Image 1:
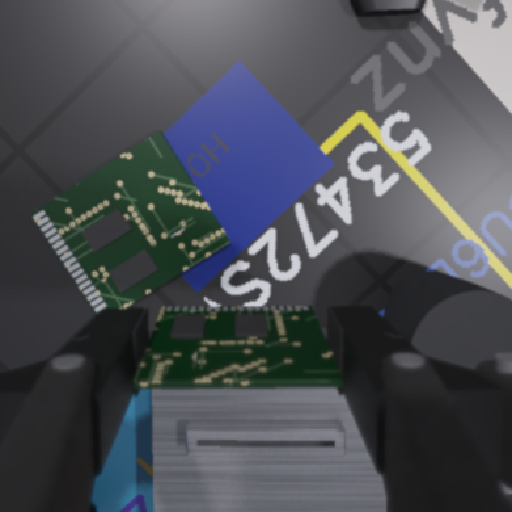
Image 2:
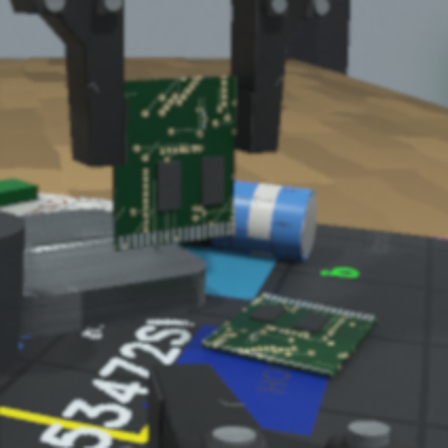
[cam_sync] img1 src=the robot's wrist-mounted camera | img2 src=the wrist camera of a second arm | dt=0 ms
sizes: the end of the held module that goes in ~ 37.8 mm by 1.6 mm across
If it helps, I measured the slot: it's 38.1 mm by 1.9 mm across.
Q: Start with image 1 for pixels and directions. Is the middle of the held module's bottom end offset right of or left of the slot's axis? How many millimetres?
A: 5.3 mm left

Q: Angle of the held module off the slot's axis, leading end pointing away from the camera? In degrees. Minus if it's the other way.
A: -3

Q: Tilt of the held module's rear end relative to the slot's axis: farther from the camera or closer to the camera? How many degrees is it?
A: 3° farther

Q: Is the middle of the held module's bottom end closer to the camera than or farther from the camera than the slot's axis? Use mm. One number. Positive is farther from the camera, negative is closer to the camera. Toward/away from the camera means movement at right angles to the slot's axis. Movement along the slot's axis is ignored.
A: -40.8

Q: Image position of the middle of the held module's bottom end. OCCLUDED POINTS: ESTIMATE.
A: [236, 308]

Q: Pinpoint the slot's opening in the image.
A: [265, 443]

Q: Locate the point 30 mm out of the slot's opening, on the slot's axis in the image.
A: [272, 506]

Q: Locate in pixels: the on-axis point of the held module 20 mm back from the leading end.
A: [237, 336]

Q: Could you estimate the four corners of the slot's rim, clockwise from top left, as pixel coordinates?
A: [196, 439], [335, 440], [334, 447], [196, 446]

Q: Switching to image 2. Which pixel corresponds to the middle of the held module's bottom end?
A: [175, 242]

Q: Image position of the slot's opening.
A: [87, 238]

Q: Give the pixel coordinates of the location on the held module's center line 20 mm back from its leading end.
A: [175, 170]

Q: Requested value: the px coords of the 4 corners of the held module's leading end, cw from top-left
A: [113, 250], [230, 233], [233, 234], [115, 251]

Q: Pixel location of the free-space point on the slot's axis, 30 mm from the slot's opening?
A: [88, 144]

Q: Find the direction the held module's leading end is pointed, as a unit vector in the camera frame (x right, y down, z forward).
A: [0.02, 0.97, 0.26]

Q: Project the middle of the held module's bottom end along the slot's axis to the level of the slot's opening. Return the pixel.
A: [174, 273]

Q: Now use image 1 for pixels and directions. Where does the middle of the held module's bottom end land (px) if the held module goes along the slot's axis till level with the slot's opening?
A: [236, 300]

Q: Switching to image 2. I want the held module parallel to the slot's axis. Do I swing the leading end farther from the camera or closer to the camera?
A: farther

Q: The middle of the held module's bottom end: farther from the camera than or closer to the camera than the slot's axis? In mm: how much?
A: 32.1 mm closer
